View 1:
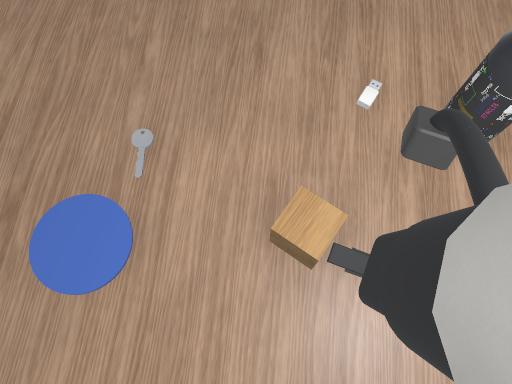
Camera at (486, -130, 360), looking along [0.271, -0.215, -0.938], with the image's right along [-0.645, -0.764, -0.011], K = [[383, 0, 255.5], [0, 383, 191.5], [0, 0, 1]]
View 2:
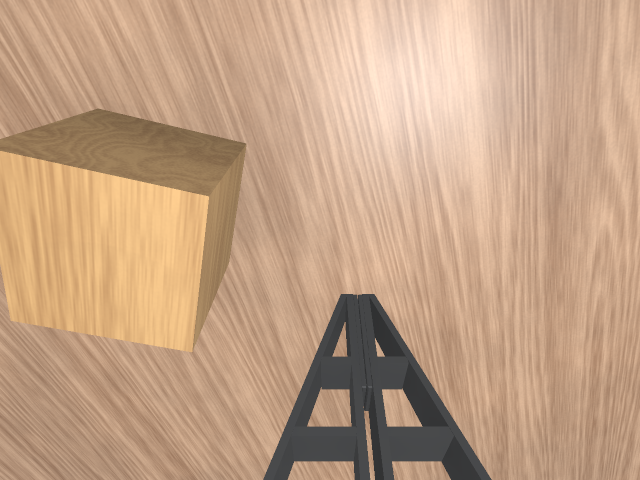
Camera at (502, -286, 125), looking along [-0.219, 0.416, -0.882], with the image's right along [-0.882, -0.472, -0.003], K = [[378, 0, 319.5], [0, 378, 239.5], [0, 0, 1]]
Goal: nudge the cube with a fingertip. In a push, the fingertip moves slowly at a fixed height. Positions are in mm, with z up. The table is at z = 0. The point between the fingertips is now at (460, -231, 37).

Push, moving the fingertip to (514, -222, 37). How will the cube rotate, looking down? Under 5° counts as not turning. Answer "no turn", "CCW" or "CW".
no turn
